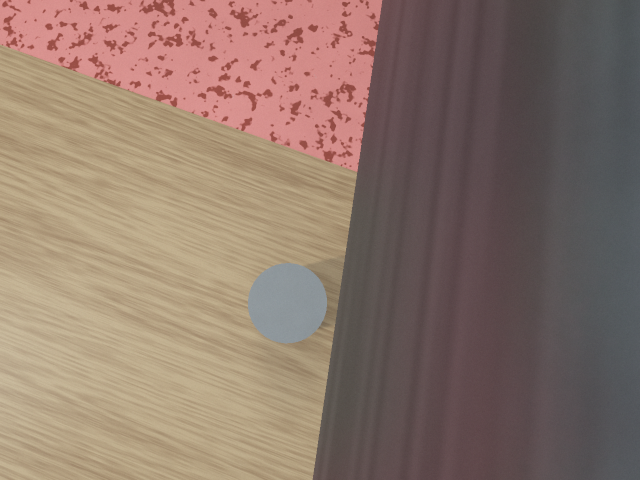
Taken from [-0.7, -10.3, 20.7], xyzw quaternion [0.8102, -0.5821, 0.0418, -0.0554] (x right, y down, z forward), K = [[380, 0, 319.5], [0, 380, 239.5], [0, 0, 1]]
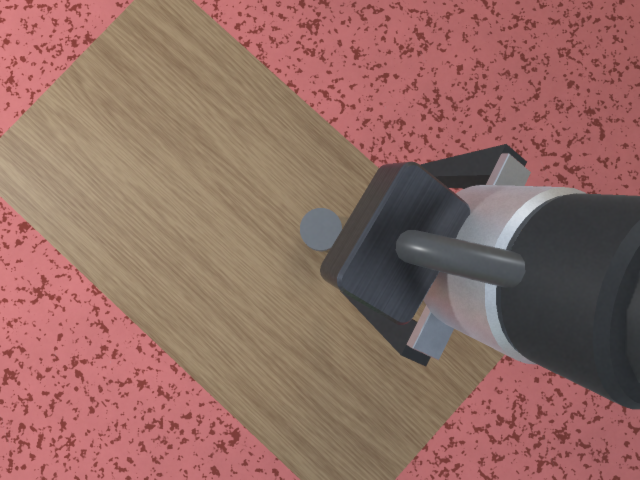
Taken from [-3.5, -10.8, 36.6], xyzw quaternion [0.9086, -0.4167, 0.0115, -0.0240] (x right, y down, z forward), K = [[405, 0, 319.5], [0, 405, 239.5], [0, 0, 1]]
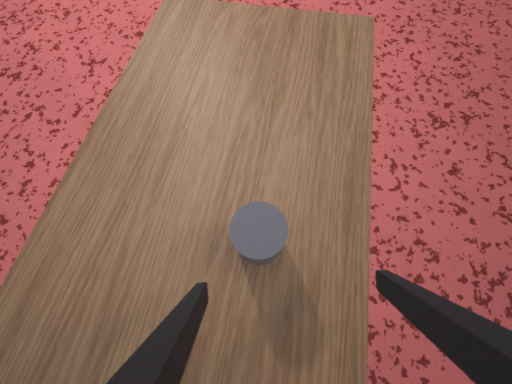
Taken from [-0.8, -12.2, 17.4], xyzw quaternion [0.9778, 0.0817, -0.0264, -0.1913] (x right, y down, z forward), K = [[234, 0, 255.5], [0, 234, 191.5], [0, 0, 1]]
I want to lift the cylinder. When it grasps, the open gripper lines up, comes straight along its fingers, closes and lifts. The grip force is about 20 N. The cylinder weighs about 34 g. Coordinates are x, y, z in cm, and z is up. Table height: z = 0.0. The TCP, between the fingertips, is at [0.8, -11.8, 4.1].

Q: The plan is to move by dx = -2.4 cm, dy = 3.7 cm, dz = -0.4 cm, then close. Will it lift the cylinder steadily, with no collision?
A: Yes

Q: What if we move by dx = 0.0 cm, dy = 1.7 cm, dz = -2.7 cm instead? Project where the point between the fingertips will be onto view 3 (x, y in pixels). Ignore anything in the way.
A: [289, 258]

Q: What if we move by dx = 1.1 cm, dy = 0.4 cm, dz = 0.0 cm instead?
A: [313, 280]

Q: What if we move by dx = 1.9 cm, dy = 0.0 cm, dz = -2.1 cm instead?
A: [318, 291]
